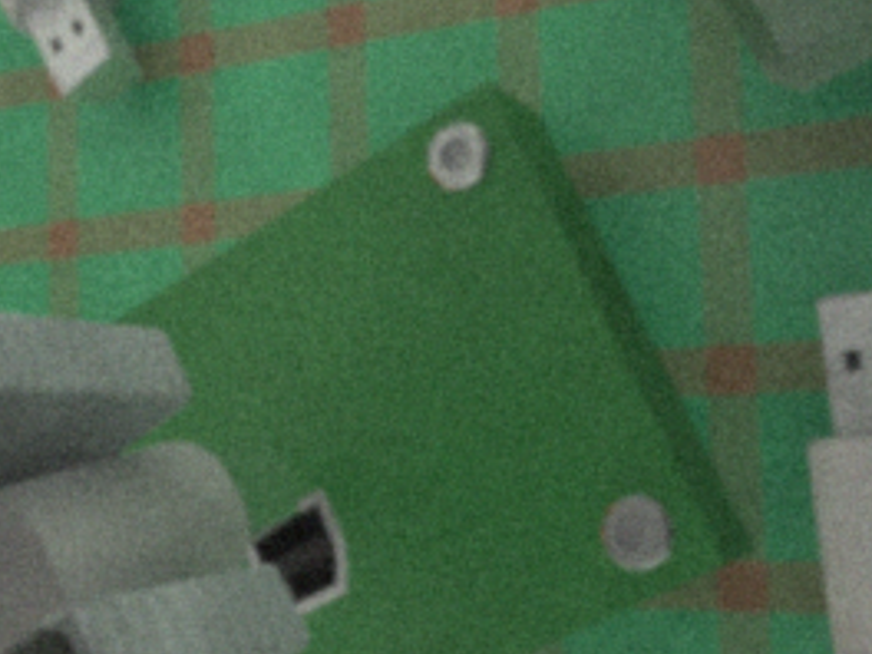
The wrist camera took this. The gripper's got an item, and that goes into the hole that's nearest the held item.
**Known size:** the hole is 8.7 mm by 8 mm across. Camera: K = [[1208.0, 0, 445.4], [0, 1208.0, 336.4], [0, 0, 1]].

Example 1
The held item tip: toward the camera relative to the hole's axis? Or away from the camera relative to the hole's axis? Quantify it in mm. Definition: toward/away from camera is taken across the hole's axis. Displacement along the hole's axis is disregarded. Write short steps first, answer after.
Leading end at (259, 492), hole at (298, 558)
Gap along the axis ≈ 7.6 mm
Pushed straight in, it lands at (301, 488)
Its miss has a component of 12.3 px toward the camera
Scale that way ≈ 8.72 px/mm
Offset = 12.3 / 8.72 = 1.4 mm
Answer: 1.4 mm toward

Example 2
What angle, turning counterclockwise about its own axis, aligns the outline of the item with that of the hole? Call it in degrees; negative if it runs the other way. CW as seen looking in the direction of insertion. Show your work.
Across its leading end, its midline runs from (239, 459) to (278, 526)
Matched to the hole, that would run from (242, 457) to (276, 527)
So it's rolled about 5° counterclockwise
Answer: -5

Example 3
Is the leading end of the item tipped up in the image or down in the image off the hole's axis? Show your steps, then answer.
Leading end at (259, 492)
30 mm back along its center line: (28, 580)
If it were straight, that would be at (22, 515)
The difference has a component of 64.9 px down in the image
At about 14.33 px/mm, that's 64.9 / 14.33 = 4.5 mm
Its tail end leans asin(4.5 / 30) = 9° that way, so its leading end points up in the image
Answer: Up
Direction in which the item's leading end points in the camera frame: [0.40, -0.09, 0.91]
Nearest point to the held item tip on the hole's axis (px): (255, 566)
